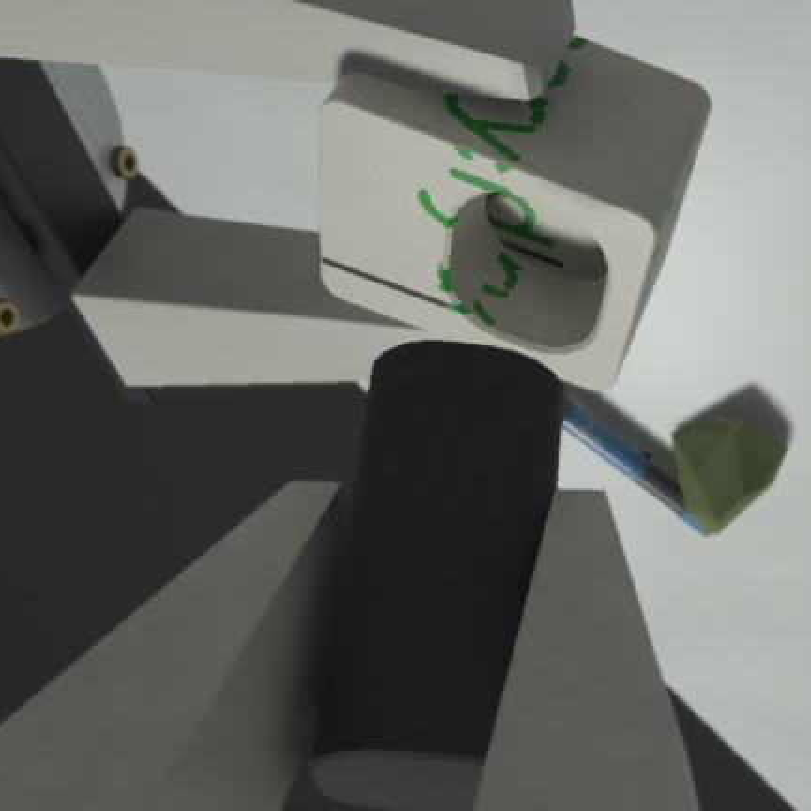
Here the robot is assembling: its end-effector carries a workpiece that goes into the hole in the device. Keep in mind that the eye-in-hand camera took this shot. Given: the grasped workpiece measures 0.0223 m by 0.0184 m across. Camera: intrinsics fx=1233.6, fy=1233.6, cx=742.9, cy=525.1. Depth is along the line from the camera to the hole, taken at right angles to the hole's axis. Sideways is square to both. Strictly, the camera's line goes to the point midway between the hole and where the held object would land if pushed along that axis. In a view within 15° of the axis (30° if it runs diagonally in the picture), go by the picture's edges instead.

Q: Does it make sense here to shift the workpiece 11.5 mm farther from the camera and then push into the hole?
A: No. Tilt the workpiece's back end 16.7° left and 6.3° closer to the camera, pivoting on its tip. Roll it 2.0° clockwise, as seen from its back end. Then make that move, and slide it straight in.
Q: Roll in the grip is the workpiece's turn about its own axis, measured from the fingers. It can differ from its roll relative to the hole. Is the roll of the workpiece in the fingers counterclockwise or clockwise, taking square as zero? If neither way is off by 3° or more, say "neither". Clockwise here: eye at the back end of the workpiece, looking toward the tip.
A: clockwise
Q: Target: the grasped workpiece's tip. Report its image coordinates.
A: [469, 400]
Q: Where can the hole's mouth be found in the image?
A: [525, 278]
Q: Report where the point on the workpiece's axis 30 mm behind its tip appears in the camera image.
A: [434, 692]
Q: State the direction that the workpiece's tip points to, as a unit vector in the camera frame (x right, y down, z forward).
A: [0.01, -0.91, 0.41]
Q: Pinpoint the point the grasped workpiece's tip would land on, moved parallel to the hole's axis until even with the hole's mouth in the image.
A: [560, 217]
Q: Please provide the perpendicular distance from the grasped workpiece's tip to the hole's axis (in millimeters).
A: 11.5 mm
